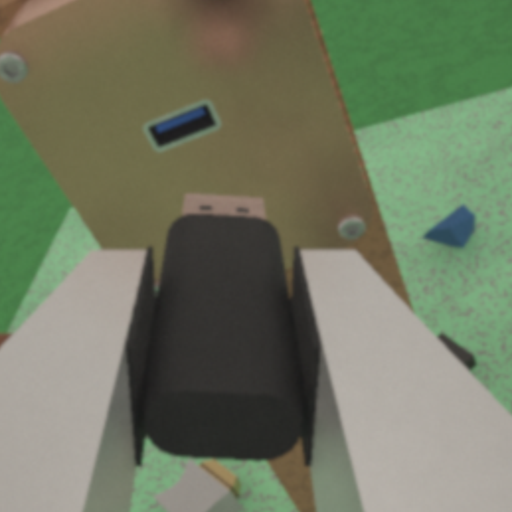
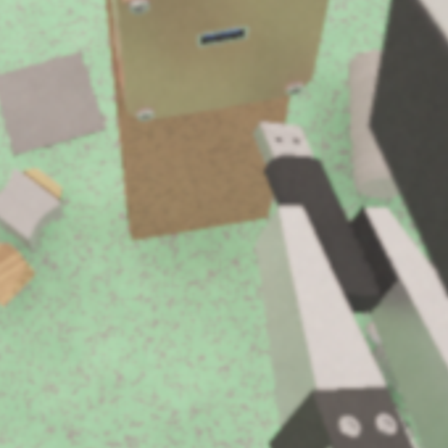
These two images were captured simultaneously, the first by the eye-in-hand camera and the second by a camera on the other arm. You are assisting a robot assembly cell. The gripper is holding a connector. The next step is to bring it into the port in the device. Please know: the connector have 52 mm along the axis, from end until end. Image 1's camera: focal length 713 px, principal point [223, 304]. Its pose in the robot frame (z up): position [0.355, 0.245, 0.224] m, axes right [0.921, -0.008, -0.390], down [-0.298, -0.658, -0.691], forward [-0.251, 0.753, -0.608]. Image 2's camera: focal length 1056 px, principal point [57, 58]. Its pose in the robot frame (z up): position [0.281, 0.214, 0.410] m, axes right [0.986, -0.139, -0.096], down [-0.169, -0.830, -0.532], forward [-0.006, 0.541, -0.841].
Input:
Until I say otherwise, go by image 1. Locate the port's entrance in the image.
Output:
[182, 126]
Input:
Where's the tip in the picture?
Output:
[223, 208]
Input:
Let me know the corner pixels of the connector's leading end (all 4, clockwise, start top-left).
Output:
[184, 192], [263, 197], [260, 224], [183, 220]
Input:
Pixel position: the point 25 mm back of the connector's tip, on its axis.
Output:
[223, 285]
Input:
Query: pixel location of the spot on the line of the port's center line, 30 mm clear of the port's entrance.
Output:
[175, 217]
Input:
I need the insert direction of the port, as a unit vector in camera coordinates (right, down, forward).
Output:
[-0.01, -0.66, 0.75]
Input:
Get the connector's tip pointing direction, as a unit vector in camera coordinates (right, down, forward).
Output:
[0.00, -0.50, 0.87]
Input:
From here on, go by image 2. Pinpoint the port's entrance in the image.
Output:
[222, 36]
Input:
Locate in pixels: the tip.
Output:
[276, 129]
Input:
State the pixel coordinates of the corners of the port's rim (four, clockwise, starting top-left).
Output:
[200, 35], [245, 27], [244, 37], [200, 45]
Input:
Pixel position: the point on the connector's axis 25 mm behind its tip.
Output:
[310, 207]
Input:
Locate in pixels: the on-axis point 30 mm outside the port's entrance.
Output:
[249, 132]
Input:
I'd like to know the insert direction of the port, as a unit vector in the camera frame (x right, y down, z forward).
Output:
[-0.14, -0.83, 0.54]
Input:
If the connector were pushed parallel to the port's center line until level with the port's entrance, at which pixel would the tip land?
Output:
[249, 35]
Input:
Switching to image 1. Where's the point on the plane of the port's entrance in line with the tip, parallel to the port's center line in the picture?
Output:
[222, 120]
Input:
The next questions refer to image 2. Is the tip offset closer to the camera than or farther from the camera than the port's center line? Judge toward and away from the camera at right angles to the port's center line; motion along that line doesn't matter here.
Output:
Farther
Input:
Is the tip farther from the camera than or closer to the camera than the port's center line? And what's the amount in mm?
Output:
3.2 mm farther
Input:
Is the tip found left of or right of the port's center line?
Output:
Right
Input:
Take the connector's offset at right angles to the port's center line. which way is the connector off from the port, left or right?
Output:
right
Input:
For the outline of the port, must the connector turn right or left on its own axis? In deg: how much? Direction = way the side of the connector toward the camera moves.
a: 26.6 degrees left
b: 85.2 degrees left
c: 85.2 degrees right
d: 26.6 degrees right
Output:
a
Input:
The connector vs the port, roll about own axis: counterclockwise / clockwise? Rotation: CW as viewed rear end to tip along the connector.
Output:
Clockwise
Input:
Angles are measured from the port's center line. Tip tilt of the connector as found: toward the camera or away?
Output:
As found, the tip is tilted 9.7° away from the camera.
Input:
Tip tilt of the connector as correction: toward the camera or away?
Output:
As correction, the tip should be tilted 9.7° toward the camera.
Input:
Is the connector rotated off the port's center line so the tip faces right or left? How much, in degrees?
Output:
6.0 degrees left
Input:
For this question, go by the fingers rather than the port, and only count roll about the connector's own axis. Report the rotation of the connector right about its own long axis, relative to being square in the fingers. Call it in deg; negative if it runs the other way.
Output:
3.7
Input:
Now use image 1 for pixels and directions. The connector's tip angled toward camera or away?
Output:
away
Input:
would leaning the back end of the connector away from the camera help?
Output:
yes
